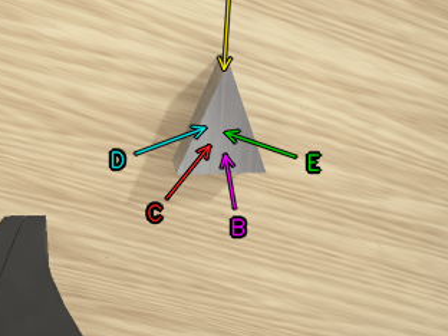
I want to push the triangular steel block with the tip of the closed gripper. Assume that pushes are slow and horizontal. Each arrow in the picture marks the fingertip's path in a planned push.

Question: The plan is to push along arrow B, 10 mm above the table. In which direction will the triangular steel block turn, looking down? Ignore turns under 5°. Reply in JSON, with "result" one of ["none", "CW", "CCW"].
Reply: {"result": "none"}
